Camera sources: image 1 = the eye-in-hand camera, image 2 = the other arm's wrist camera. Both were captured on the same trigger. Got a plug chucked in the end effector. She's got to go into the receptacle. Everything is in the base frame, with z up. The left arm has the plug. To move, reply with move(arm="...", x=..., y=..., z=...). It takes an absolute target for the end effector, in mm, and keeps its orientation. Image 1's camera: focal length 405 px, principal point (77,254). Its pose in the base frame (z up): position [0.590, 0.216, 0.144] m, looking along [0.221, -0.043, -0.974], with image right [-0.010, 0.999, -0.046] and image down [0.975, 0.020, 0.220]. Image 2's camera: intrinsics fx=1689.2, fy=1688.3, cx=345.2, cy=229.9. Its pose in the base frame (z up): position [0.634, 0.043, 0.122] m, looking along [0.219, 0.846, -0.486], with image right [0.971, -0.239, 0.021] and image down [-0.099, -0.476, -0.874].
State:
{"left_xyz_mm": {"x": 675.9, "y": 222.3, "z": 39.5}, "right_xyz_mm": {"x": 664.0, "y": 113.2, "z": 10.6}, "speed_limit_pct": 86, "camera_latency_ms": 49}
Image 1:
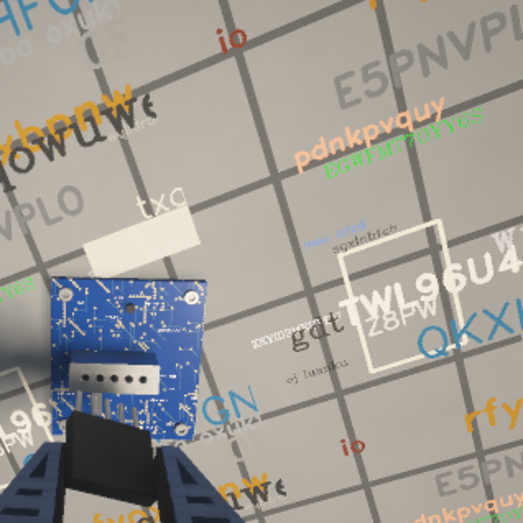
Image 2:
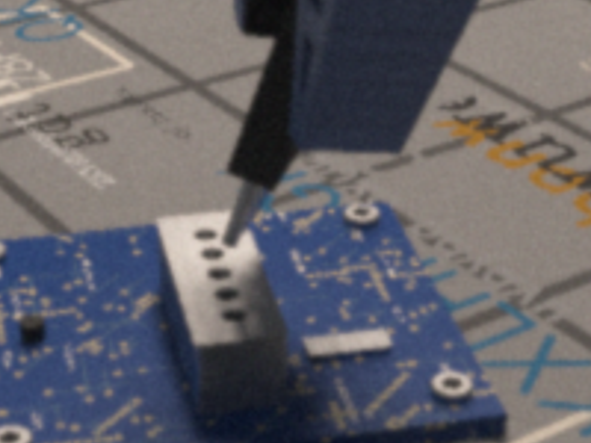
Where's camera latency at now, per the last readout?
49 ms
